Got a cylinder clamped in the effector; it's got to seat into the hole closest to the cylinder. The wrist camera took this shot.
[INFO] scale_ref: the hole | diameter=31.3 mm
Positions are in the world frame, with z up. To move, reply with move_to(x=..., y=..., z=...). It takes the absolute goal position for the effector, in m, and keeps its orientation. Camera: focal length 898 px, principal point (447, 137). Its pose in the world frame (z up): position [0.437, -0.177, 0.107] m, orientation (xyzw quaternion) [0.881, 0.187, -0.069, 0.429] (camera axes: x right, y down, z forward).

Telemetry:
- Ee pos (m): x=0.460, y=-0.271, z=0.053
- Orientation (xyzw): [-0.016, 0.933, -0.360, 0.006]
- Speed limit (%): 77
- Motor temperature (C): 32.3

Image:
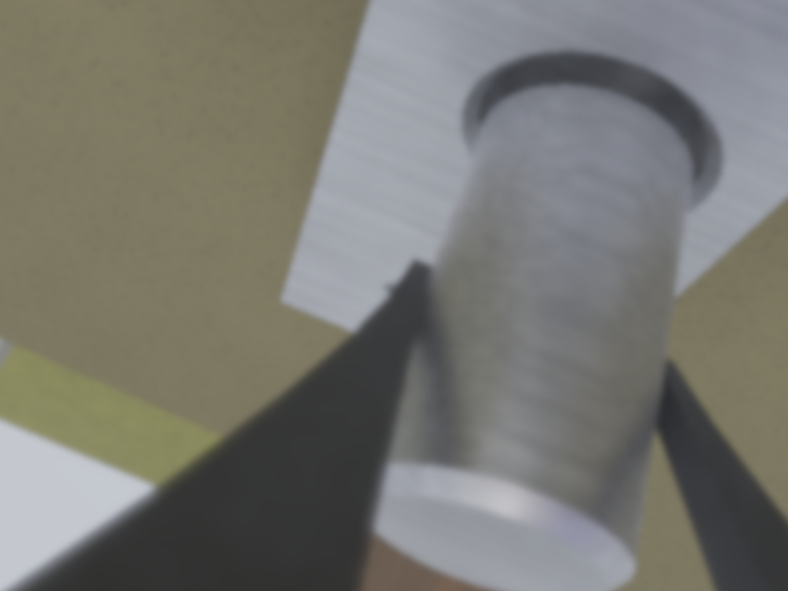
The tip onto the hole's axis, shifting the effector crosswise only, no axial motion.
move_to(x=0.460, y=-0.271, z=0.053)

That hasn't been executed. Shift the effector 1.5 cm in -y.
move_to(x=0.460, y=-0.286, z=0.053)
